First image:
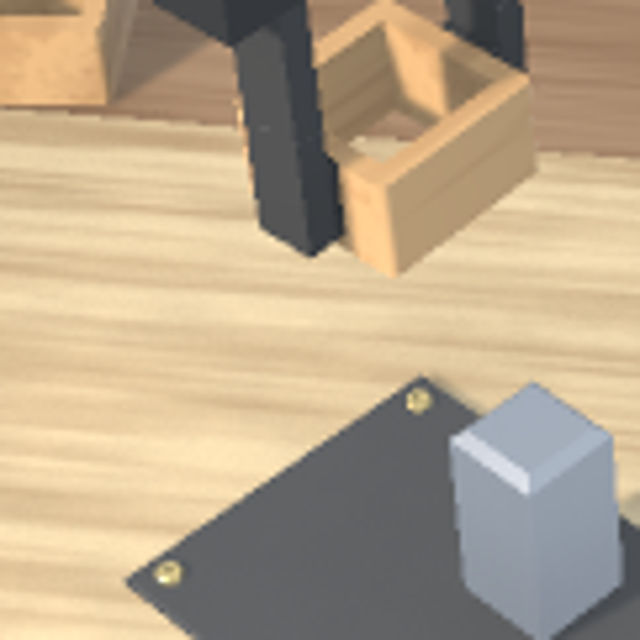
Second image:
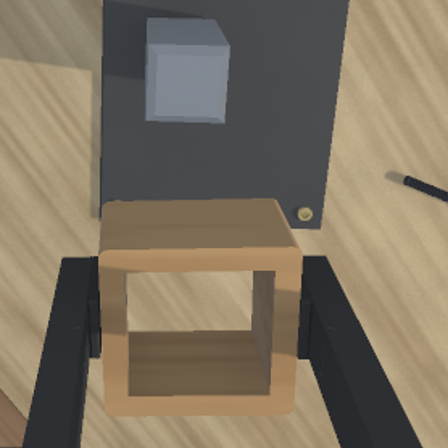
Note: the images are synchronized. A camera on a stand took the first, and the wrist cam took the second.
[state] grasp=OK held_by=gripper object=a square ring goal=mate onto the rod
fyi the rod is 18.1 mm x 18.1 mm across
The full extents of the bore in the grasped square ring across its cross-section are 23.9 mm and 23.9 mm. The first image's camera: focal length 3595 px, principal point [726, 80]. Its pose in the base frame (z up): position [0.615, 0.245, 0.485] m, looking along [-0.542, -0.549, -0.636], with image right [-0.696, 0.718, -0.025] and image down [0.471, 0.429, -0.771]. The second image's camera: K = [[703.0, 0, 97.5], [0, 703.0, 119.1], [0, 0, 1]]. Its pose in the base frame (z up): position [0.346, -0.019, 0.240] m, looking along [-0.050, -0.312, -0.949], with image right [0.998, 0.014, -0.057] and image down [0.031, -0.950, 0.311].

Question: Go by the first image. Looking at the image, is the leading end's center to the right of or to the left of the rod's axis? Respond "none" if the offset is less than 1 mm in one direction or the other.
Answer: left
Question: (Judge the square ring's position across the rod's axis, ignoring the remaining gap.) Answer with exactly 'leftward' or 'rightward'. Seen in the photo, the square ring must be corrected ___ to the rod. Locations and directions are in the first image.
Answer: rightward
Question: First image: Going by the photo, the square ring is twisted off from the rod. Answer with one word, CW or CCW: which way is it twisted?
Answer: CCW
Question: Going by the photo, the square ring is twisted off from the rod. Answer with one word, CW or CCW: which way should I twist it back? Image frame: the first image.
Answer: CW
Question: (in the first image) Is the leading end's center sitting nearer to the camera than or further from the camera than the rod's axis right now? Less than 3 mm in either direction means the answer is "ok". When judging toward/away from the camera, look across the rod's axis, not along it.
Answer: further
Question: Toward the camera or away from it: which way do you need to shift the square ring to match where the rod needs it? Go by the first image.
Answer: Toward
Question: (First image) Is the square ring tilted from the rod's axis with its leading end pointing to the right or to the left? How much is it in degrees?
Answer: right, 1 degree
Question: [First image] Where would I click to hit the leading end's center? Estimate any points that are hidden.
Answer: [395, 180]
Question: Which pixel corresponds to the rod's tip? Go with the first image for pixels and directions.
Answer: [530, 428]
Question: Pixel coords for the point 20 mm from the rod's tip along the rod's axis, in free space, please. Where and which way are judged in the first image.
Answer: [522, 336]
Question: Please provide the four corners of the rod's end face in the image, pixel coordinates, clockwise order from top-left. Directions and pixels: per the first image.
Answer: [466, 430], [532, 384], [594, 426], [528, 474]
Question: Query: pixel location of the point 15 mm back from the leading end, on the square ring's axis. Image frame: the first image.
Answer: [385, 107]
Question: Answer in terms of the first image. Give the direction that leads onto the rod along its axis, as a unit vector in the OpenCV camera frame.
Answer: [0.03, 0.77, 0.64]
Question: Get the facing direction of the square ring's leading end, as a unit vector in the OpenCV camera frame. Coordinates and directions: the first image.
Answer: [0.04, 0.76, 0.65]
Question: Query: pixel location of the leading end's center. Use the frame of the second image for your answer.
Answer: [189, 276]
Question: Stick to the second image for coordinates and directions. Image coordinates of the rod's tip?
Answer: [187, 86]
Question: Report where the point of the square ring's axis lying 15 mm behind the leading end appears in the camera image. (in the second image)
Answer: [197, 323]
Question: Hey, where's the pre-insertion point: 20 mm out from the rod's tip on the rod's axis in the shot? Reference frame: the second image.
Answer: [194, 113]
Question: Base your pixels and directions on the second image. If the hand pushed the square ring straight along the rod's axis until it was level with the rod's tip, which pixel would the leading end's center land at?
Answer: [179, 199]
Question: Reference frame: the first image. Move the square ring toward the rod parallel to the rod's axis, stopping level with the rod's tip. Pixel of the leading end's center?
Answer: [413, 344]
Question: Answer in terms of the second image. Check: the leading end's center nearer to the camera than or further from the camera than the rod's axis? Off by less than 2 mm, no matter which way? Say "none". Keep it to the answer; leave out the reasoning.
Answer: further
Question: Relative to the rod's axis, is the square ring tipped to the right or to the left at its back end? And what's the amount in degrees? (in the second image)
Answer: right, 1 degree
